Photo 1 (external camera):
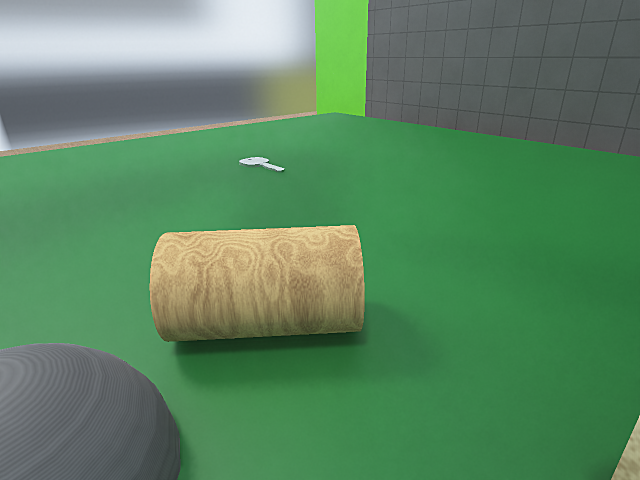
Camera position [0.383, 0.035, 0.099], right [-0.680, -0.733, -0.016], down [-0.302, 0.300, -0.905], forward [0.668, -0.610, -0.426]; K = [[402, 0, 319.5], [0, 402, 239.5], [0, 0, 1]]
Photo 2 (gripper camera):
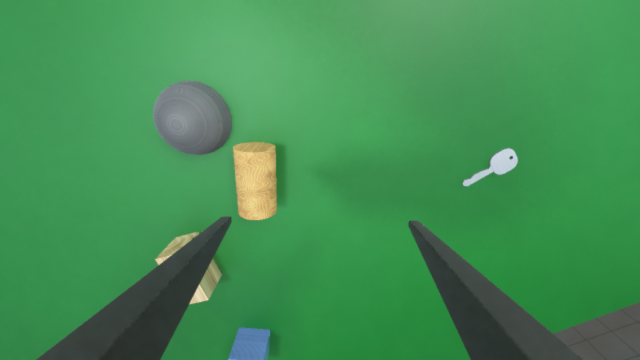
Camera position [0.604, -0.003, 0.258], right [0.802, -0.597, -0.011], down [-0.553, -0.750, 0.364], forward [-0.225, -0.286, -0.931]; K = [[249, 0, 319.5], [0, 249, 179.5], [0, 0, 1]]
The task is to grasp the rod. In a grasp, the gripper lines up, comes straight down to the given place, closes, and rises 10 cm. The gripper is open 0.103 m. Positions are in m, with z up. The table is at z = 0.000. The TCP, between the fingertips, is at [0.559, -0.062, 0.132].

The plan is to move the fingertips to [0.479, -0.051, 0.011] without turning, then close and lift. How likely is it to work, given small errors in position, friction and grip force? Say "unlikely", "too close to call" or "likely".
likely

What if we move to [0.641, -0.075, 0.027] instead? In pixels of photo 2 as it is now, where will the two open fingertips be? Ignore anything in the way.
[345, 124] and [458, 126]

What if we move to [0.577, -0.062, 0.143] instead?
[249, 211] and [447, 216]

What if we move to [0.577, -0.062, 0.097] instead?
[268, 179] and [416, 182]

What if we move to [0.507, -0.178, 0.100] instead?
[293, 324] and [410, 327]

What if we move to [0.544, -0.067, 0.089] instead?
[240, 204] and [376, 207]

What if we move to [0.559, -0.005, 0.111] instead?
[177, 132] and [351, 136]

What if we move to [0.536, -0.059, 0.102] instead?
[219, 210] and [364, 214]

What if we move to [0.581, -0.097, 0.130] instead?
[299, 238] and [468, 242]
